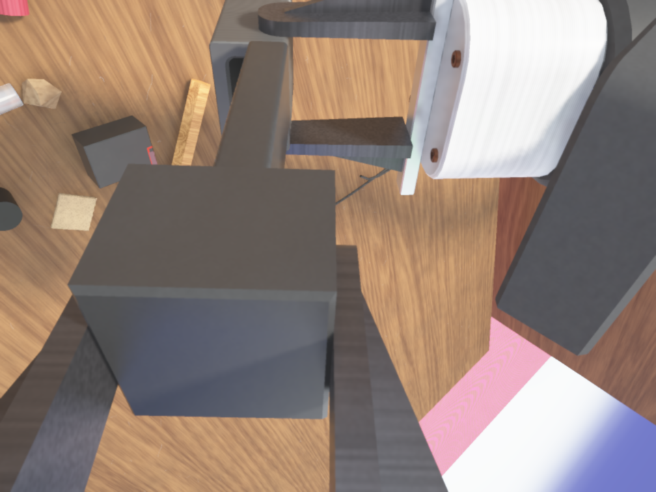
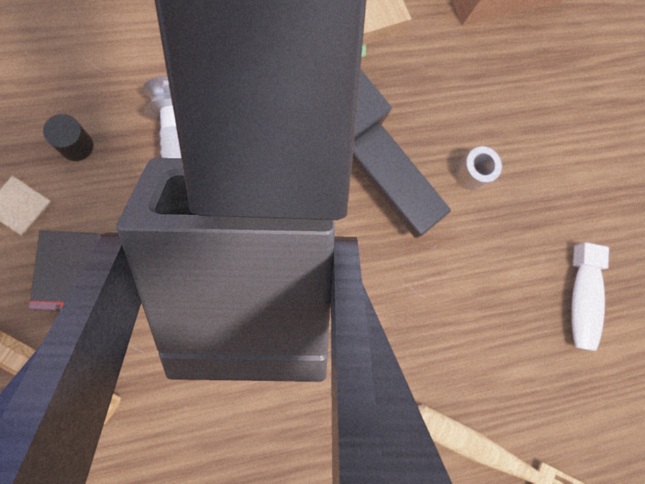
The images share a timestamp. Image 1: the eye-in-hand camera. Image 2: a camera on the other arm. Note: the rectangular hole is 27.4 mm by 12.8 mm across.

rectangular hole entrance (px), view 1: (252, 101)
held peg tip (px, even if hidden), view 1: (270, 82)
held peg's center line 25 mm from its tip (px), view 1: (262, 126)
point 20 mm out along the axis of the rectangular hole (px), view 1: (246, 136)
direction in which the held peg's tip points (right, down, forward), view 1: [0.00, -0.70, 0.71]
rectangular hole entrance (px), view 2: (233, 191)
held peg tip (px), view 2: (271, 202)
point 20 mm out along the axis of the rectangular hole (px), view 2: (221, 89)
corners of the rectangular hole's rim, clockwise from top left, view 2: (168, 170), (307, 173), (305, 213), (151, 210)
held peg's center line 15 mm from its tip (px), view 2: (268, 123)
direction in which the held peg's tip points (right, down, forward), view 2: [-0.04, 0.76, 0.65]
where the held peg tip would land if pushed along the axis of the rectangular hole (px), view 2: (271, 212)
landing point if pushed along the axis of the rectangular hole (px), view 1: (270, 79)

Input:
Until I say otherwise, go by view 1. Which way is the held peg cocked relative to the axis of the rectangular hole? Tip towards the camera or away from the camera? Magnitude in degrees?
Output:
1° away

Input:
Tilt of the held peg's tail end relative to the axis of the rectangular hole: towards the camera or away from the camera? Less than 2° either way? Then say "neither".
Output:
neither

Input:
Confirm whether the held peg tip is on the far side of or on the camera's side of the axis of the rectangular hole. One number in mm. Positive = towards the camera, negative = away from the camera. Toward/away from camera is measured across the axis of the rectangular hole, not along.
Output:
8.7

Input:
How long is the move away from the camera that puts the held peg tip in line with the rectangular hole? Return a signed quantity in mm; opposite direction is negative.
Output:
8.7

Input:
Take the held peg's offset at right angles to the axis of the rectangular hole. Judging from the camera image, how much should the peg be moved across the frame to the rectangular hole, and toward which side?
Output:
4.5 mm toward the left

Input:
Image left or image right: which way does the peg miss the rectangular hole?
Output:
Image right

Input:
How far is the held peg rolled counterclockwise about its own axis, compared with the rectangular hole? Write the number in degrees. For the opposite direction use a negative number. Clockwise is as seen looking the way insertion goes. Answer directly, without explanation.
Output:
0
